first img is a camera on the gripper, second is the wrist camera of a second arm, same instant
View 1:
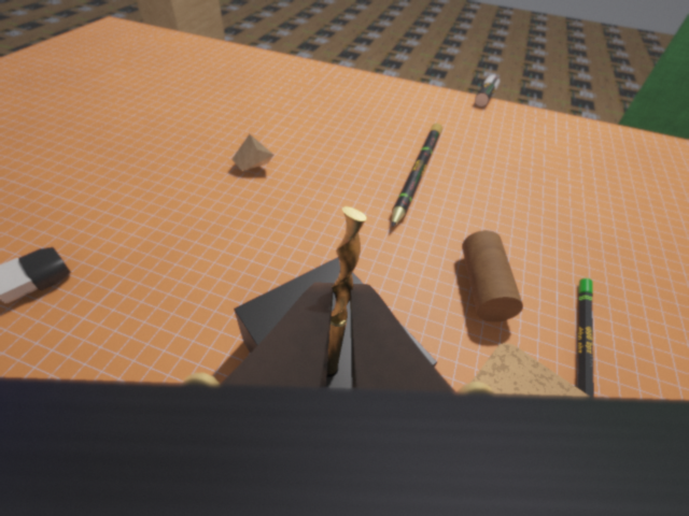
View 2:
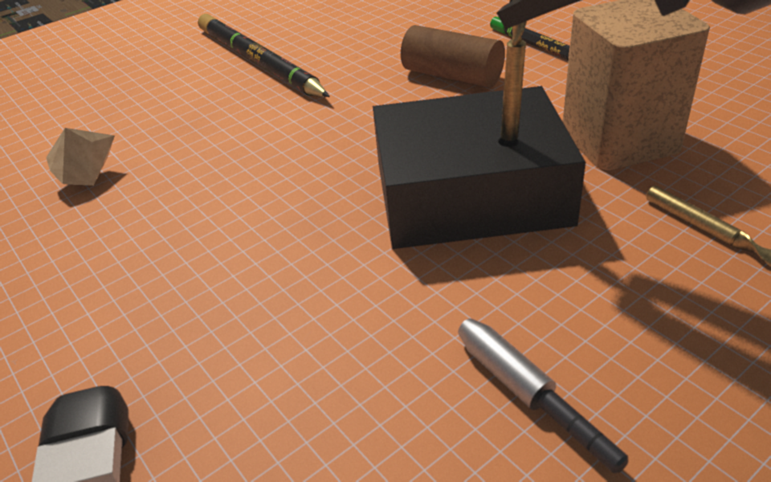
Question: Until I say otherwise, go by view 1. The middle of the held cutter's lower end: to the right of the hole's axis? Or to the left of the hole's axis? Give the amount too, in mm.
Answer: 0 mm

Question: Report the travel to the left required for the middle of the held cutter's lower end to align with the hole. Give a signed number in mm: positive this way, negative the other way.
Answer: 0

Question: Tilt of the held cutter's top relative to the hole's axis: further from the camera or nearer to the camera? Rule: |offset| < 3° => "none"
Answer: none

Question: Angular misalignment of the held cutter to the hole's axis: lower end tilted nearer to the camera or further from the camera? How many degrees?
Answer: 1° further

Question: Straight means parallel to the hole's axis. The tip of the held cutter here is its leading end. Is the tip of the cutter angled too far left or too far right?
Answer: Too far left

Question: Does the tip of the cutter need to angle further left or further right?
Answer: Further right
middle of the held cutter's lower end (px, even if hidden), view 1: (329, 367)
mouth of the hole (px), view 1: (328, 368)
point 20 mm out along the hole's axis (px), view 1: (330, 344)
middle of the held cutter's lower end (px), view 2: (509, 137)
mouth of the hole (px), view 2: (508, 141)
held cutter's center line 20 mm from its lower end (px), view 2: (512, 90)
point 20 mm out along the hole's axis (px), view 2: (510, 94)
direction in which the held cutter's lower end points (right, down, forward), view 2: [0.05, 0.78, 0.63]
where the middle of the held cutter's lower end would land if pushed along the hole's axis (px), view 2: (509, 140)
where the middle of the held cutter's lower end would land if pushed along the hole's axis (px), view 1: (329, 368)

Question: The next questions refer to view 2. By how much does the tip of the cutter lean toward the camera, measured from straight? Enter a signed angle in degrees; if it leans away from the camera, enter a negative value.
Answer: 2°

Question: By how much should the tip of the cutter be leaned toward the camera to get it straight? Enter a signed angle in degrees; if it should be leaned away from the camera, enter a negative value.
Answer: -2°
